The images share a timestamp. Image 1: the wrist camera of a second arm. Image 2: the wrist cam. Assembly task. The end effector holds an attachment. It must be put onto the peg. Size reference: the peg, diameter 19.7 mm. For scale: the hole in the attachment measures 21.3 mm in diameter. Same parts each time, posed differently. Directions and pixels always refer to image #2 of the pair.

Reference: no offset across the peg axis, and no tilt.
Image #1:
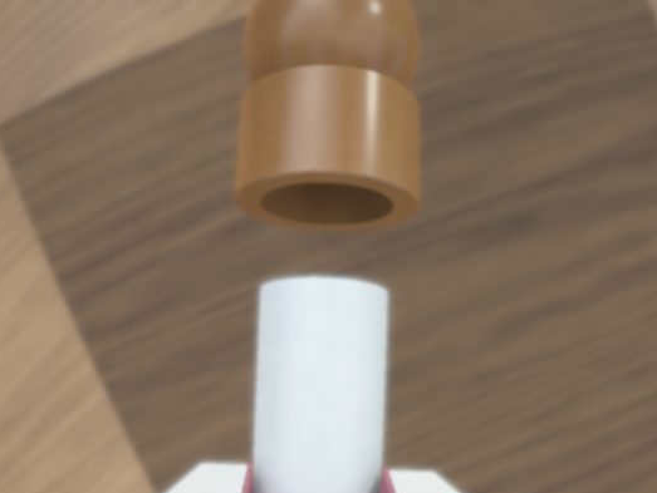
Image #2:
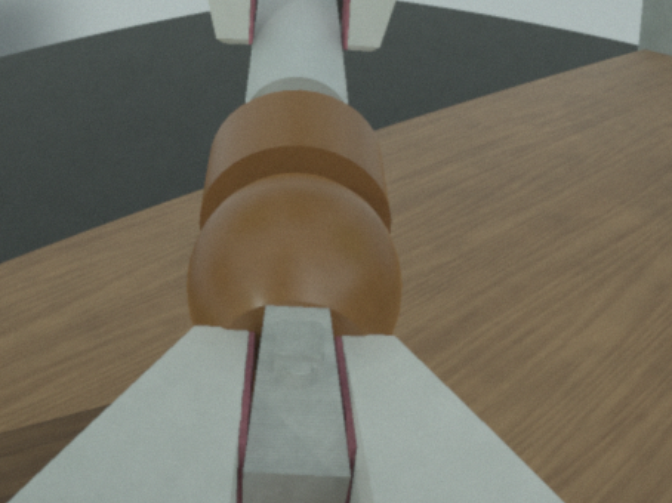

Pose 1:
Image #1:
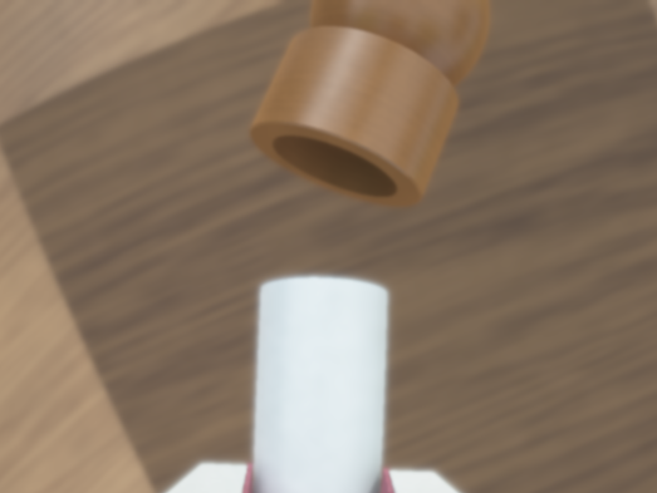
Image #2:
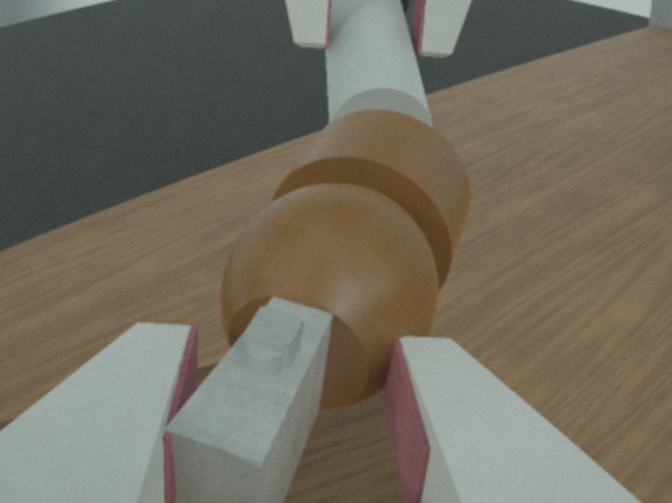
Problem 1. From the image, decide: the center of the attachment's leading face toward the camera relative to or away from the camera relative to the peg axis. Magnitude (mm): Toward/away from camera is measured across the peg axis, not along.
Toward, 1.9 mm
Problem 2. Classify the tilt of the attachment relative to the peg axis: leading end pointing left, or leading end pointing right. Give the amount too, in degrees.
Right, 18°
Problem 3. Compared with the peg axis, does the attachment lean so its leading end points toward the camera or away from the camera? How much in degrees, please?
Away, 9°
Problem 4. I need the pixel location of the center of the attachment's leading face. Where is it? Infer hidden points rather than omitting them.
[386, 187]
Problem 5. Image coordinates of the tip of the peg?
[381, 132]

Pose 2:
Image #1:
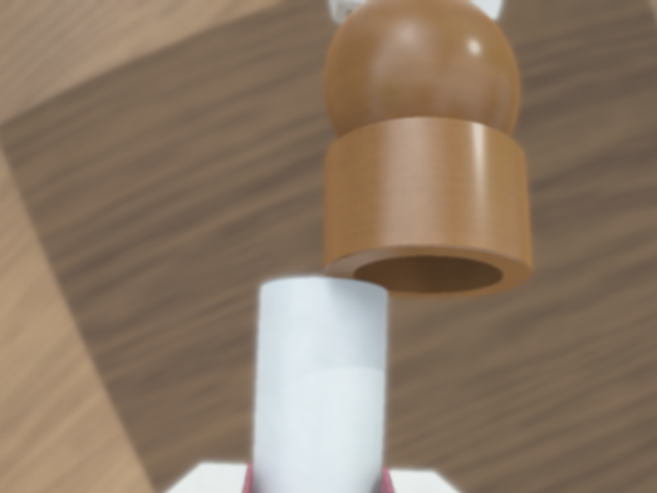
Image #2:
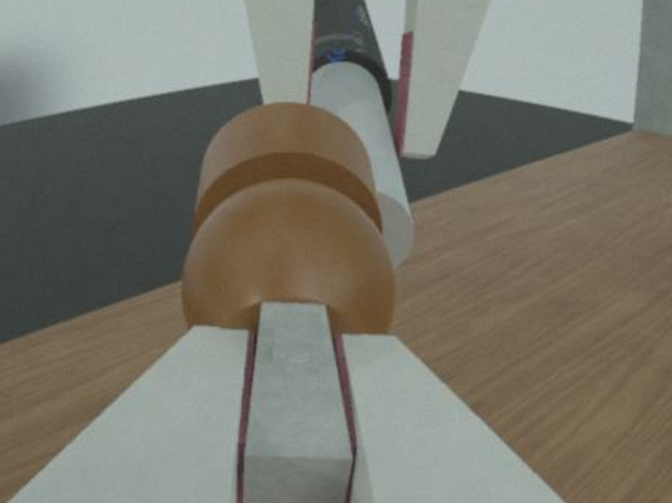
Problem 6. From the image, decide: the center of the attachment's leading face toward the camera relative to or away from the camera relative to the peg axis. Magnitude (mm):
Toward, 13.3 mm
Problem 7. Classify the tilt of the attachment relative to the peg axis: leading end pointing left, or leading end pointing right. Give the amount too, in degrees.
Left, 1°
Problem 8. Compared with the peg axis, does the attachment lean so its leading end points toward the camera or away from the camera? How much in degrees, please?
Toward, 2°
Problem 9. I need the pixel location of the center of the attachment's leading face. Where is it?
[286, 178]
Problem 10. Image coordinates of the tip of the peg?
[360, 237]
